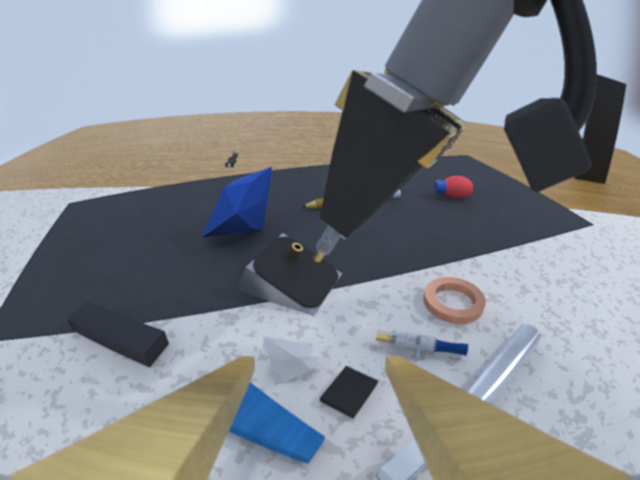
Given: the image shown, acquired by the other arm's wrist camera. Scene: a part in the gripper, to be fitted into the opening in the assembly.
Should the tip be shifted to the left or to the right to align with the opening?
left

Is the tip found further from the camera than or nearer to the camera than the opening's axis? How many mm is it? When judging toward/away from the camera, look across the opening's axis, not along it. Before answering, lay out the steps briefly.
Tip at x=317, y=259, opening at x=297, y=246
Gap along the axis ≈ 20.6 mm
Pushed straight in, it lands at x=304, y=281
Its miss has a component of 26.7 px nearer to the camera
Scale that way ≈ 1.04 px/mm
Offset = 26.7 / 1.04 = 25.7 mm
So: nearer, 25.7 mm

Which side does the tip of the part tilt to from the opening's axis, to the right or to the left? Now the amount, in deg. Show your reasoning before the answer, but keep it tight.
Tip at x=317, y=259
20 mm back along its center line: x=332, y=234
If it were straight, that would be at x=331, y=234
The difference has a component of 0.7 px to the right
At about 1.84 px/mm, that's 0.7 / 1.84 = 0.4 mm
Its tail end leans asin(0.4 / 20) = 1° that way, so its tip points to the left
So: left, 1°
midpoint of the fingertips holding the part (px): x=341, y=222
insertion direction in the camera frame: [-0.39, 0.69, 0.61]
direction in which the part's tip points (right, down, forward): [-0.41, 0.70, 0.59]
